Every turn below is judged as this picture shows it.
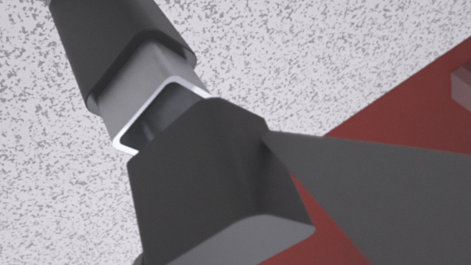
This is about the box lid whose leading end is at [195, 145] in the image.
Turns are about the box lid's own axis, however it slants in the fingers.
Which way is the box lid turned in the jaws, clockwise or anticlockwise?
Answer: anticlockwise

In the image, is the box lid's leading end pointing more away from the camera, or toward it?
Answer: away

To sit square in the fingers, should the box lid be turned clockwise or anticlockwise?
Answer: clockwise
